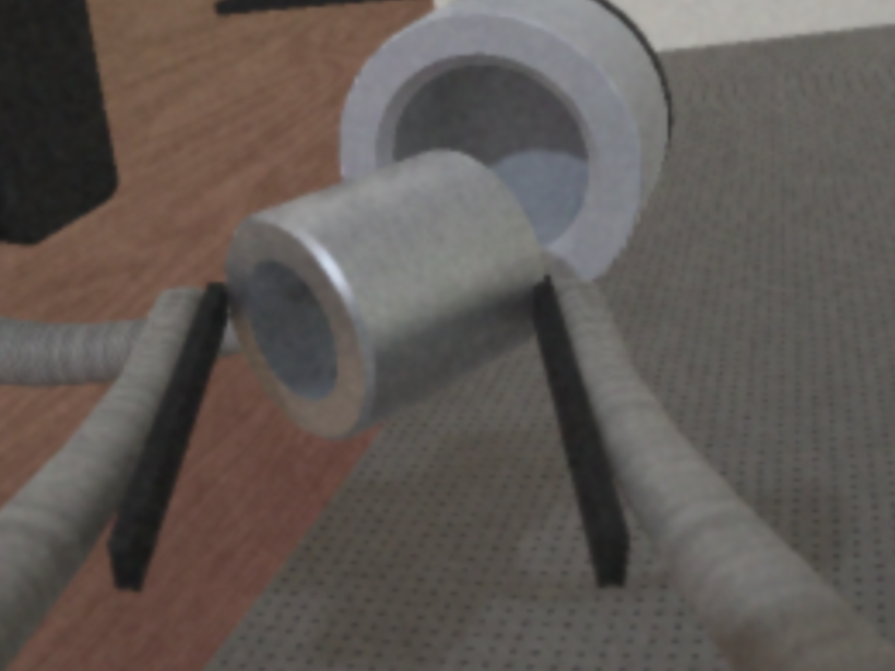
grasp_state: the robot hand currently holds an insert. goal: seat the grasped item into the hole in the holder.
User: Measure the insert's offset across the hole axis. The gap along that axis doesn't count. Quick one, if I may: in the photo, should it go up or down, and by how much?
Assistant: Up, 3.4 mm

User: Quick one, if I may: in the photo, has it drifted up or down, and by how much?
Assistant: Down, 3.4 mm

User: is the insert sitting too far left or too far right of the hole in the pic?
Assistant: too far right

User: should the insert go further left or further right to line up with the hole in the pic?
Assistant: further left

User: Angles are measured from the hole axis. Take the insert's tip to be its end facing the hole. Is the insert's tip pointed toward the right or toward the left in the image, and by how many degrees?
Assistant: Toward the right, 27°

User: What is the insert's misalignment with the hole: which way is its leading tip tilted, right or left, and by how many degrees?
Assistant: Right, 27 degrees
